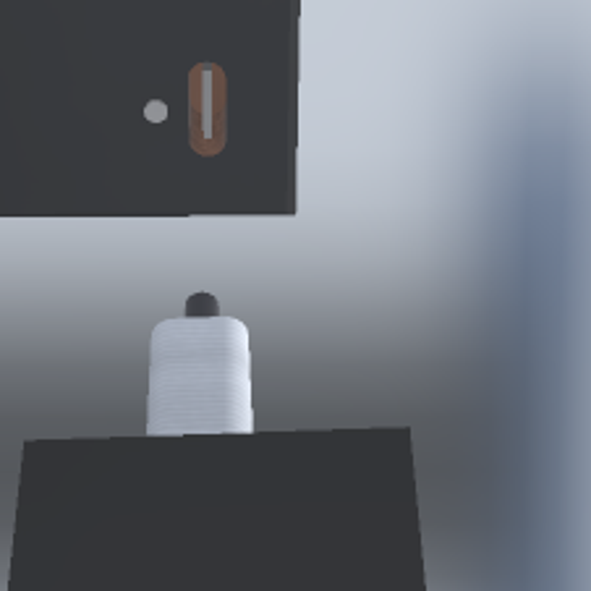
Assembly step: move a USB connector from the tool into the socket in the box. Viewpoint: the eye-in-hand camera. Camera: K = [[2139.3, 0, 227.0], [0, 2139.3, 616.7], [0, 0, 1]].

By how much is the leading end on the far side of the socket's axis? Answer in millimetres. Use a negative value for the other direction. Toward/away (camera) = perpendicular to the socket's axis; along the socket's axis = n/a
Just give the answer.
0

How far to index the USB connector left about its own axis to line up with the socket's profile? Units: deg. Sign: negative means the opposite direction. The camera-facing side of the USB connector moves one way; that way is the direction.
-2

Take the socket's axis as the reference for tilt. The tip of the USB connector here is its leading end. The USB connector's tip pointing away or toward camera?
away

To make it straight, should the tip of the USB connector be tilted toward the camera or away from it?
The tip should be tilted 2° toward the camera.

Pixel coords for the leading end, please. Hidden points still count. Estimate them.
(204,337)

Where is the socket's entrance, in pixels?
(207,109)

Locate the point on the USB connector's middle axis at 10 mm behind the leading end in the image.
(203,416)

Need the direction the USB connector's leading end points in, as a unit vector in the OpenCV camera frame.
[0.00, -0.65, 0.76]

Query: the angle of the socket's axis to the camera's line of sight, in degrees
29

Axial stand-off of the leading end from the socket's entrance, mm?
34 mm

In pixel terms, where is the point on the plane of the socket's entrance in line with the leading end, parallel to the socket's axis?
(207,109)

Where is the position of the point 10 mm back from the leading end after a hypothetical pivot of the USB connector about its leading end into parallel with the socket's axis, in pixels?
(202,420)
